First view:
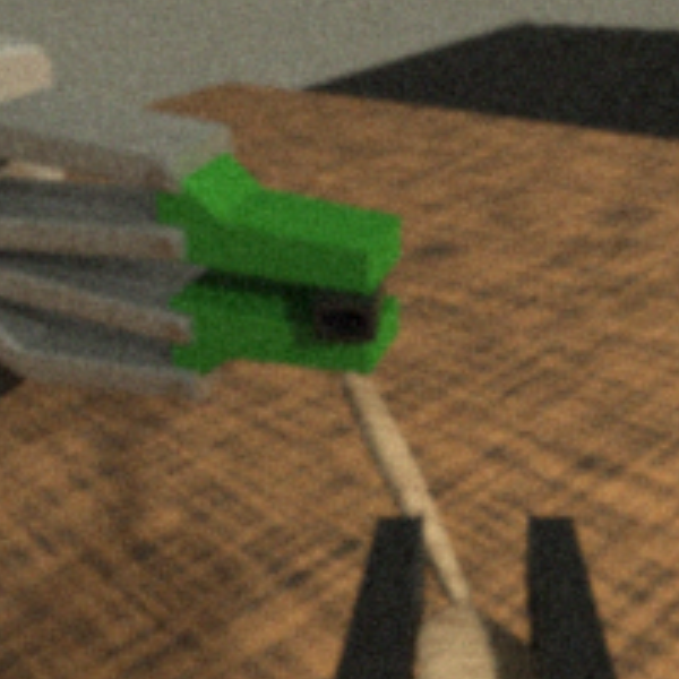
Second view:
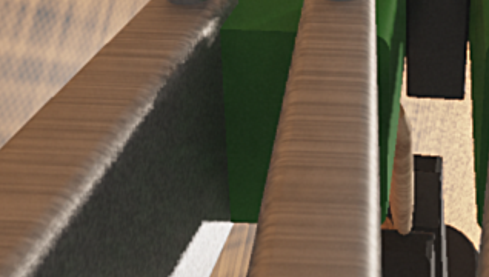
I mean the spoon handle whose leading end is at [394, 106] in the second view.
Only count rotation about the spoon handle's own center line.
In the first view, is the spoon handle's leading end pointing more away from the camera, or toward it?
away
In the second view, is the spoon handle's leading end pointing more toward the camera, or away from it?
toward
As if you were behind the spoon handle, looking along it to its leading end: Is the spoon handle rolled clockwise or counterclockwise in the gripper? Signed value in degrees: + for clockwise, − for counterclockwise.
32
